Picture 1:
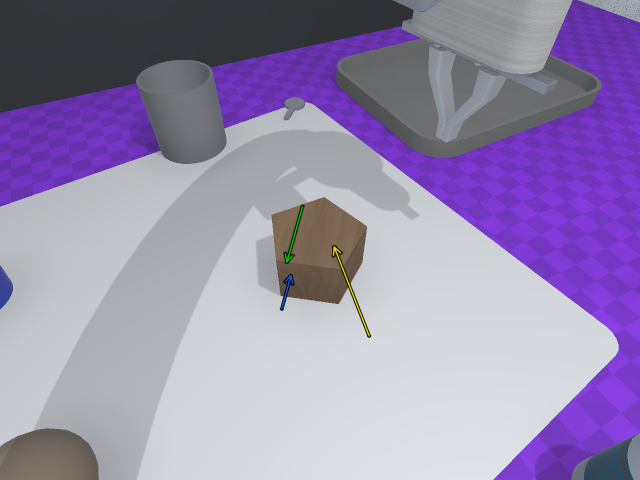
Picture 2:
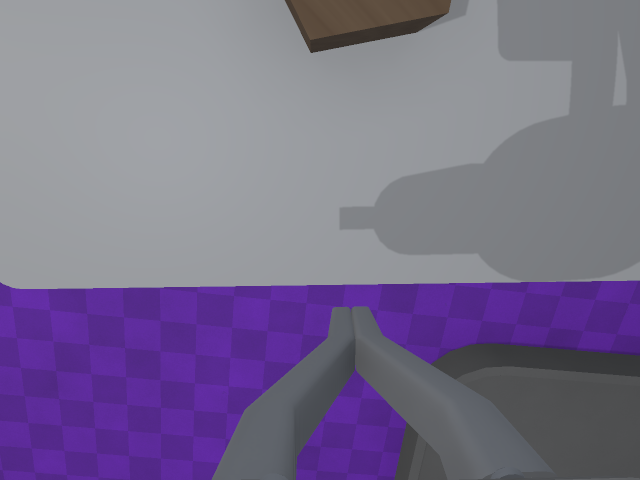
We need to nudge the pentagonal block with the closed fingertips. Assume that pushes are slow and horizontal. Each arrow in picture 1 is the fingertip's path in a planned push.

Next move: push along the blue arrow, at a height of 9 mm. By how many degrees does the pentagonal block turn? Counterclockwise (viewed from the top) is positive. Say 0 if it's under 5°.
-27
